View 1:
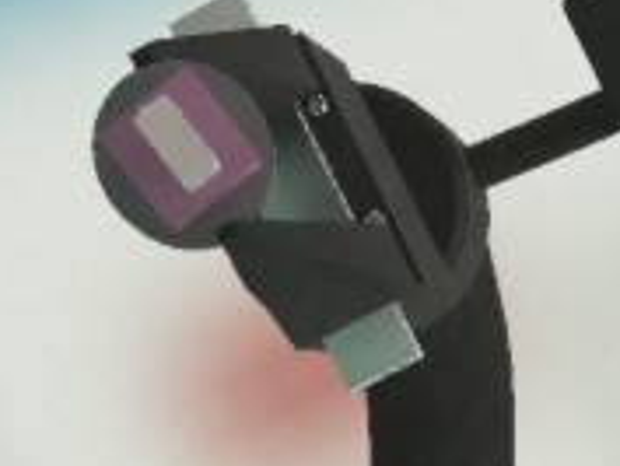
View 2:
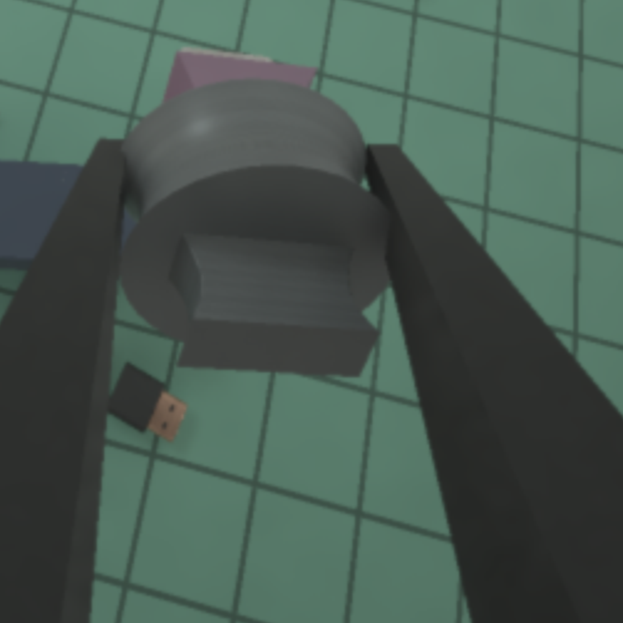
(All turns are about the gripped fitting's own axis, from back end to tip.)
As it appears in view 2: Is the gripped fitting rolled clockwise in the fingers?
Yes

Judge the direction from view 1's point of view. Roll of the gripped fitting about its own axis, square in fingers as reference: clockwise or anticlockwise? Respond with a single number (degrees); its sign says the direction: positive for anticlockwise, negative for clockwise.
+12

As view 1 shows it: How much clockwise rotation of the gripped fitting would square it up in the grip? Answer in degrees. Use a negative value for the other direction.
+12

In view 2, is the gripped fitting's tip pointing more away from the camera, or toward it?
Away

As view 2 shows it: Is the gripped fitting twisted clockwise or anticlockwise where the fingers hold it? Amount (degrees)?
Clockwise, 12°
